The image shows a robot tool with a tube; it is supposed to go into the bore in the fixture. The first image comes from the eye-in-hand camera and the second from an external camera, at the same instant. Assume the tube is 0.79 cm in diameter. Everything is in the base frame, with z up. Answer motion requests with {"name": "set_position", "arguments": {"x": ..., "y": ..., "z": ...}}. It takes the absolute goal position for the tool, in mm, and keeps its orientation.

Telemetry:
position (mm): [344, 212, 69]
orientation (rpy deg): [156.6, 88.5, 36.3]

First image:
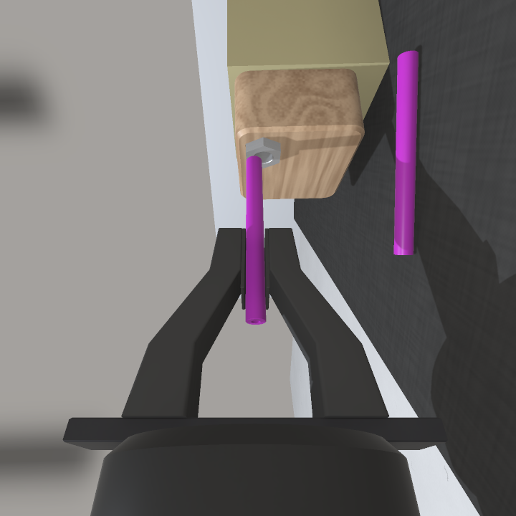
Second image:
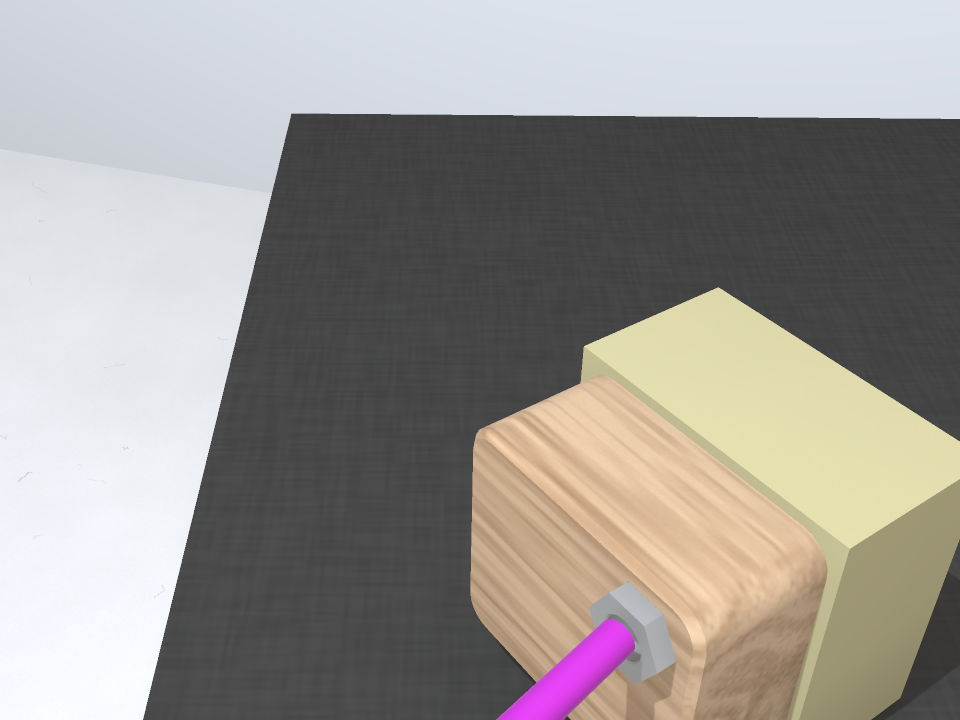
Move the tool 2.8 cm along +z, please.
{"name": "set_position", "arguments": {"x": 344, "y": 212, "z": 97}}
